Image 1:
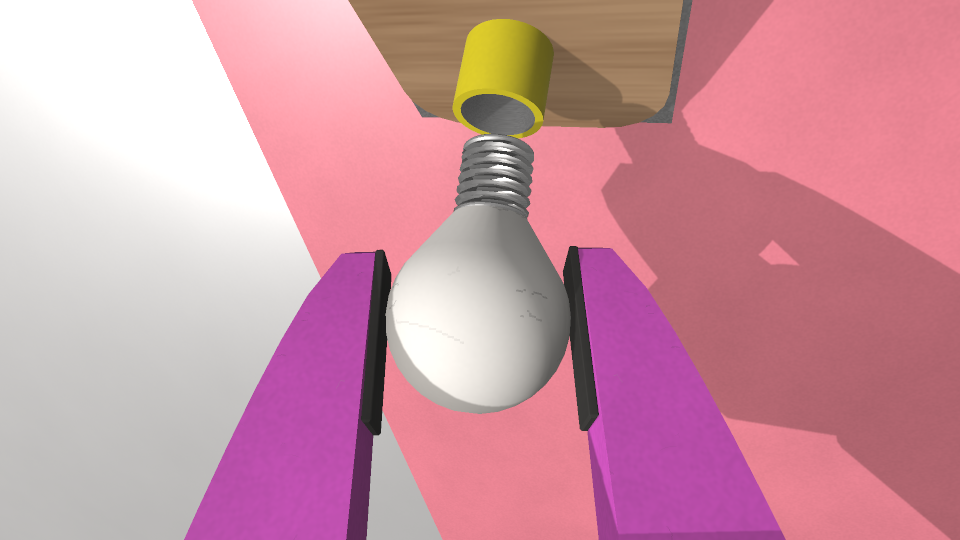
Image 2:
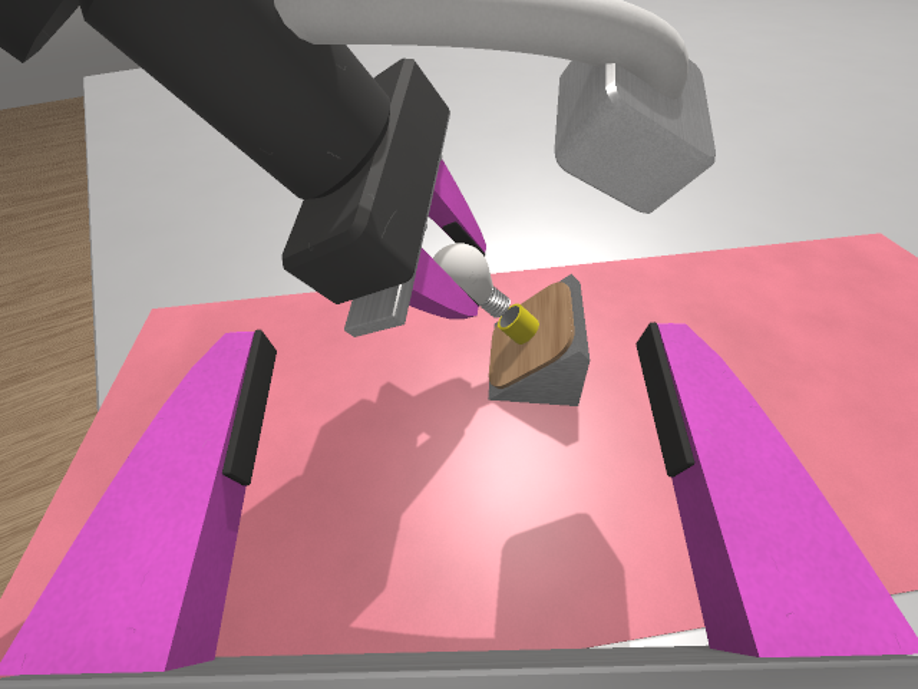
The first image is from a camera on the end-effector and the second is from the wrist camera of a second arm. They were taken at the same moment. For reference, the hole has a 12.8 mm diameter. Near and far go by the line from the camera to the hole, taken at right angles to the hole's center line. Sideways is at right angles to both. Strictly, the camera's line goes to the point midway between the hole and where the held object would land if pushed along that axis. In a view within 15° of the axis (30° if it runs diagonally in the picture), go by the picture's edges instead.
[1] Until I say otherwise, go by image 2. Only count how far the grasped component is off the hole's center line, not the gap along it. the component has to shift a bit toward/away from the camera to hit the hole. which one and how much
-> away, 2.5 mm
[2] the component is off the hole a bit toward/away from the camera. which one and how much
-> toward, 2.5 mm
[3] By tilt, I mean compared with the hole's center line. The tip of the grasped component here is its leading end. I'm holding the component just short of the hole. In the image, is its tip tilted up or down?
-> Up
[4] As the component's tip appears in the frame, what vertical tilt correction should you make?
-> Tip tilted down
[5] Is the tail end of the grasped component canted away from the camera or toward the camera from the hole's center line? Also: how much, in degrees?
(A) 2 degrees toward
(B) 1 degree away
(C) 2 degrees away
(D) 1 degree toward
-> A
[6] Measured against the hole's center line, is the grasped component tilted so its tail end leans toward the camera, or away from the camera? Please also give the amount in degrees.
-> 2 degrees toward
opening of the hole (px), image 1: (497, 115)
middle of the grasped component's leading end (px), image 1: (498, 150)
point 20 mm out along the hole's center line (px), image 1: (477, 225)
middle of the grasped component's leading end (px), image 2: (501, 308)
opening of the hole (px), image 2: (509, 316)
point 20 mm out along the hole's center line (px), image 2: (481, 291)
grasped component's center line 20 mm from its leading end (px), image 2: (471, 284)
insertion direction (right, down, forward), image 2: [0.71, 0.55, 0.43]
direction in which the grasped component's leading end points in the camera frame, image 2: [0.73, 0.51, 0.45]
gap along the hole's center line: 7.4 mm
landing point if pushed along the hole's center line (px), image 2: (512, 317)
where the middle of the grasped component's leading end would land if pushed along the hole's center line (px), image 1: (506, 110)
